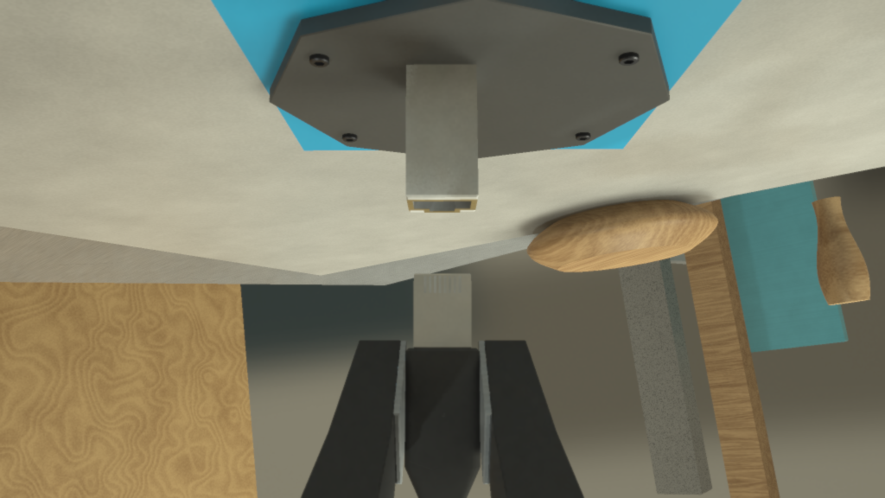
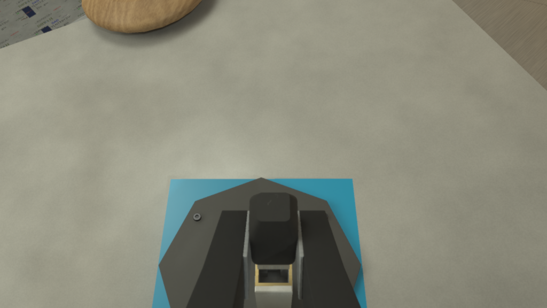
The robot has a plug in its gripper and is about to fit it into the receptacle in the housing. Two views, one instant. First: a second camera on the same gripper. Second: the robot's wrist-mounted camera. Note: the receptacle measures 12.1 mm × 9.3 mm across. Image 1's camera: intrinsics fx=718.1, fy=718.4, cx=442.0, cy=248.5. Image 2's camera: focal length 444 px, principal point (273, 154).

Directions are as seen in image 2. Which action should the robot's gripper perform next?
It's lined up and straight, so guide it straight in.
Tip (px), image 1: (442, 275)
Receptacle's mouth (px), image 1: (442, 205)
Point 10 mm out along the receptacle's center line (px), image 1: (442, 251)
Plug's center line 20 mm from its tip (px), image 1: (442, 373)
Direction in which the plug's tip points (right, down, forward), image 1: [0.00, -0.99, 0.17]
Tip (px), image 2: (273, 260)
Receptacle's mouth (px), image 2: (273, 273)
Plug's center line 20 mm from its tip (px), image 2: (273, 239)
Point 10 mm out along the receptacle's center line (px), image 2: (273, 265)
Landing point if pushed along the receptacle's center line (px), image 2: (273, 273)
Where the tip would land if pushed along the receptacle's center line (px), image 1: (442, 205)

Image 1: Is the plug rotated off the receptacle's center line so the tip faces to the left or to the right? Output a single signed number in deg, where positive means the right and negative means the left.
0
